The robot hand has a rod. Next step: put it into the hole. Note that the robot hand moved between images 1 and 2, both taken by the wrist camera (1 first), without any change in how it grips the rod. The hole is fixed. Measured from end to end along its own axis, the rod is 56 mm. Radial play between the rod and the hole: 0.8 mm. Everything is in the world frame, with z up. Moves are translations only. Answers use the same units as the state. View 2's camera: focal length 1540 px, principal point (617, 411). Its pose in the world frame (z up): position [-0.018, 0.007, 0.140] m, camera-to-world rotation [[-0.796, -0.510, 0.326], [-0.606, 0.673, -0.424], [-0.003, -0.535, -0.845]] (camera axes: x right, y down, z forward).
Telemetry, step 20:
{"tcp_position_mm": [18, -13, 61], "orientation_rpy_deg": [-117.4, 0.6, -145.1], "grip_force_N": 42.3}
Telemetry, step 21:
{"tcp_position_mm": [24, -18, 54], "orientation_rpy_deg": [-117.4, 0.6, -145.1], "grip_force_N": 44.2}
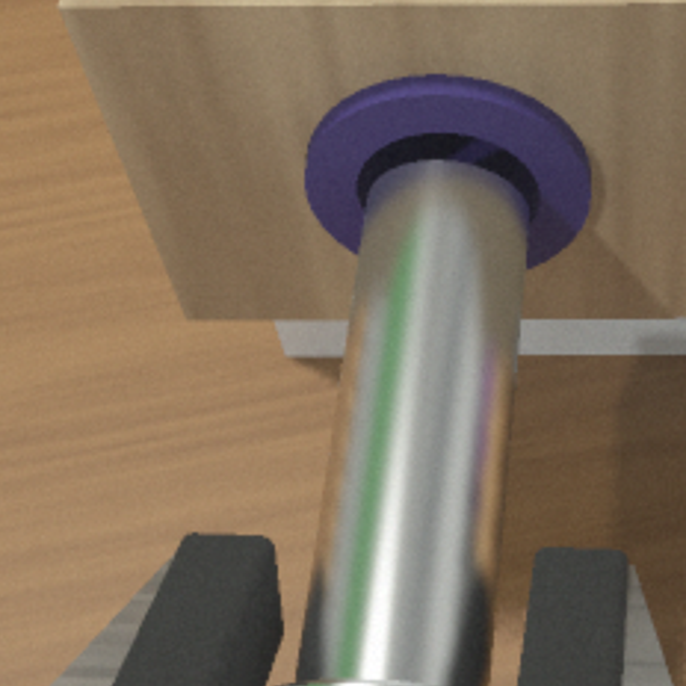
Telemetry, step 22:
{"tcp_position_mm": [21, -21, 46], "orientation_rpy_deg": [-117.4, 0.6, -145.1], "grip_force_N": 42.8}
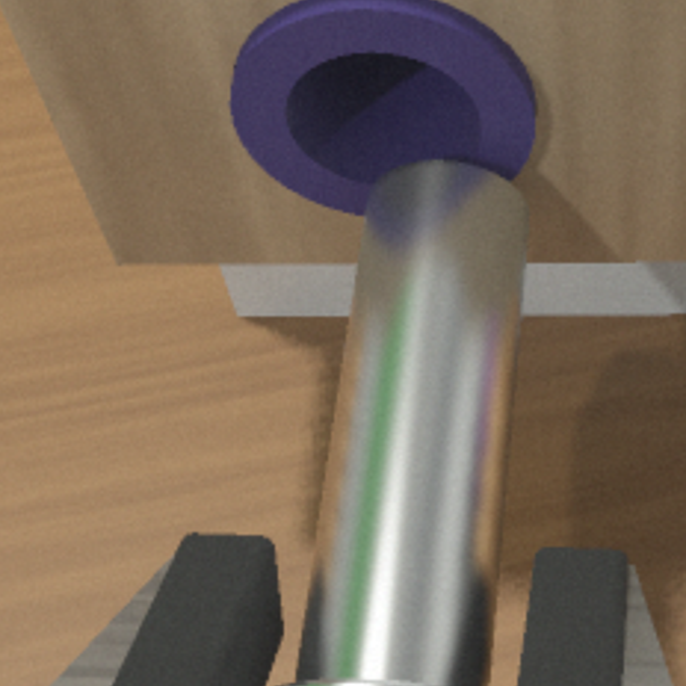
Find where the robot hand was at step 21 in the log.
[24, -18, 54]
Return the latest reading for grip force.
42.8 N
